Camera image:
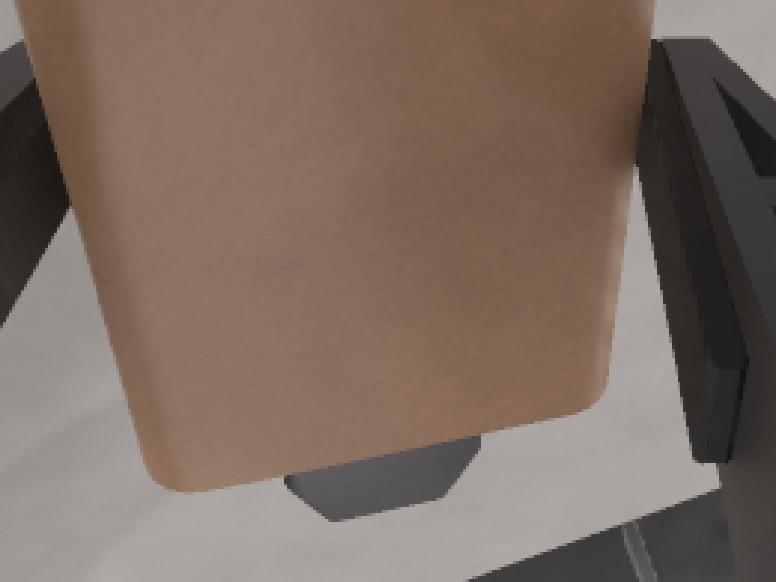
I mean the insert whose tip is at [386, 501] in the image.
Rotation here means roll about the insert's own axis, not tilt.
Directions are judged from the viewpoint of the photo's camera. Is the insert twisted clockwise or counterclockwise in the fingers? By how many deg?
14.9 degrees counterclockwise

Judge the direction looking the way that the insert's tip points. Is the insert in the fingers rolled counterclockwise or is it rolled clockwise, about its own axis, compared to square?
Counterclockwise
